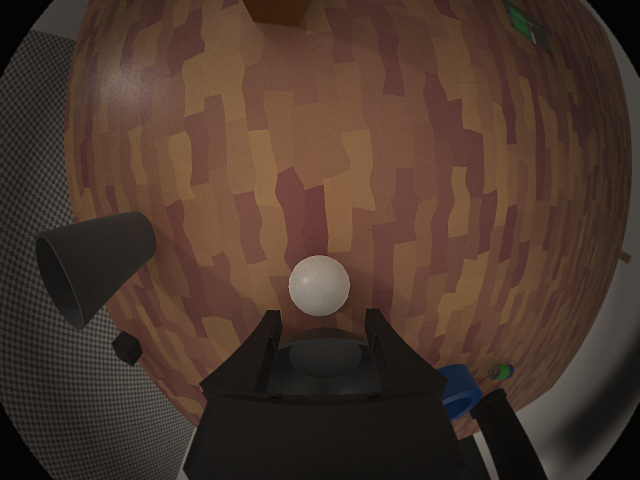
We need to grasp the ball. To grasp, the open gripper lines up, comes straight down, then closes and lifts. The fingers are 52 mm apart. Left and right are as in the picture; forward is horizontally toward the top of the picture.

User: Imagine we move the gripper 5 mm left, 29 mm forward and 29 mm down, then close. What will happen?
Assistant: A finger catches its edge, and pushes it aside.
